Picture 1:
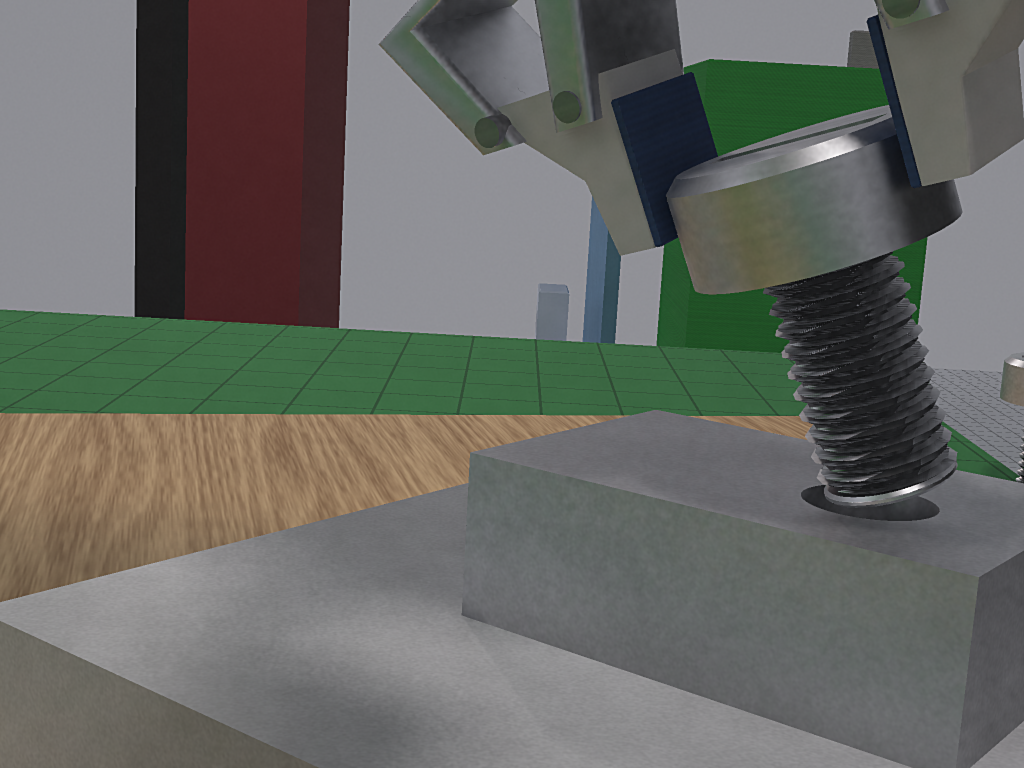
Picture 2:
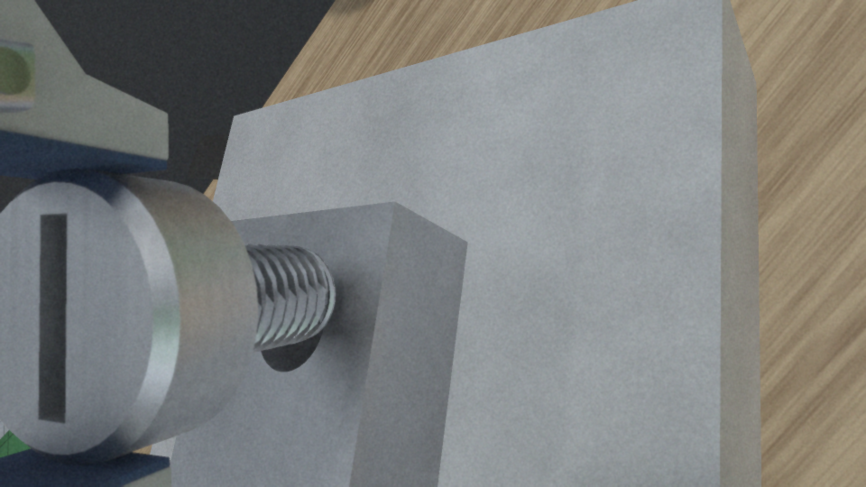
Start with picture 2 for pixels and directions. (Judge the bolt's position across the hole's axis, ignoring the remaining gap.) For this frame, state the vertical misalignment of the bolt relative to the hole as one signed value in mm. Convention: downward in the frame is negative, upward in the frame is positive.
+6.4 mm
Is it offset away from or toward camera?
Toward
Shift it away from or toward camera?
Away
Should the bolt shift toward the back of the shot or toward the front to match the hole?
Toward the back
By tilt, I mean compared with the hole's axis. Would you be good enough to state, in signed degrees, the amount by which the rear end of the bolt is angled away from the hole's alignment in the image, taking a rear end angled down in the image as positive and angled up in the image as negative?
+14°
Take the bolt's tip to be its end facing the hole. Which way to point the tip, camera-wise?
Toward the camera.
